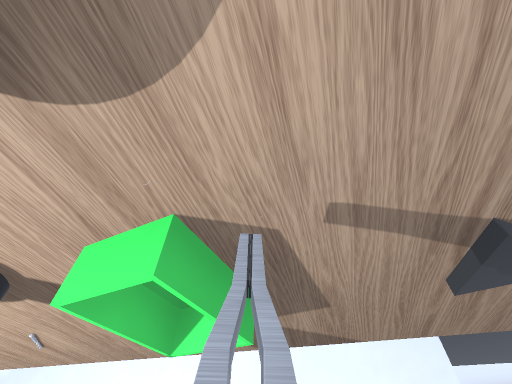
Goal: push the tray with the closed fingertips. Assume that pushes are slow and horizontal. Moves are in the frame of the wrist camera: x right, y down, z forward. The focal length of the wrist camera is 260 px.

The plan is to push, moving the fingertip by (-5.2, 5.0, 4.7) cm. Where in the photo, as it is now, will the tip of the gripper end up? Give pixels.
(176, 302)

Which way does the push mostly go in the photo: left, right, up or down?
left

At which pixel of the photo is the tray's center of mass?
(173, 290)

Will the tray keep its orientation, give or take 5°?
Yes
